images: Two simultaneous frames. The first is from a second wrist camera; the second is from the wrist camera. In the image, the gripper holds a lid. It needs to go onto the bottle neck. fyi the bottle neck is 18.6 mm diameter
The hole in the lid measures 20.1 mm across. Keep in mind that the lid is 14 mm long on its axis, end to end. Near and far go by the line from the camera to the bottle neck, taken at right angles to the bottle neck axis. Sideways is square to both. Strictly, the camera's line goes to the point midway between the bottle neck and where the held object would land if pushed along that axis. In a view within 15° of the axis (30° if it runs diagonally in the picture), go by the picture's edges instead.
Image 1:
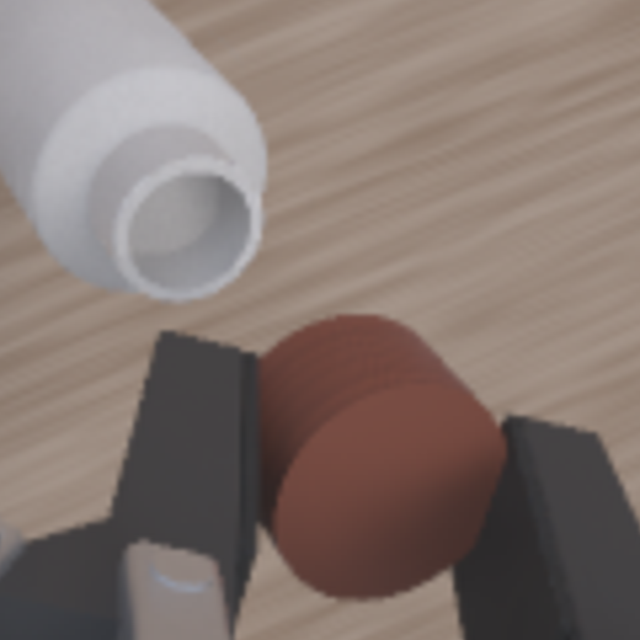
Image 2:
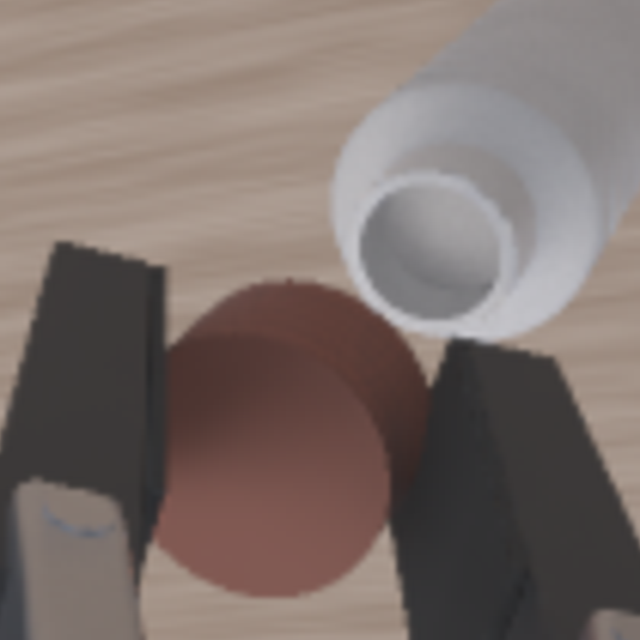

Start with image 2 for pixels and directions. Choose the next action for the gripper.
It's lined up and straight, so push it straight on.
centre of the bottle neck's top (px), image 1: (189, 232)
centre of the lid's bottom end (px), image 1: (333, 418)
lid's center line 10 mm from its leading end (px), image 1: (375, 472)
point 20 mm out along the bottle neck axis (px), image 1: (249, 309)
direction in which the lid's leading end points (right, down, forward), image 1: [-0.36, -0.46, 0.81]
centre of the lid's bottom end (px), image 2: (303, 404)
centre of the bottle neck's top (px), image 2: (429, 253)
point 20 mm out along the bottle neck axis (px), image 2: (377, 315)
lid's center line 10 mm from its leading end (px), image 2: (266, 449)
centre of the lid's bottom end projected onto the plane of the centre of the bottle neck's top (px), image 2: (429, 254)
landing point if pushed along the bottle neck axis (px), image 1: (189, 231)
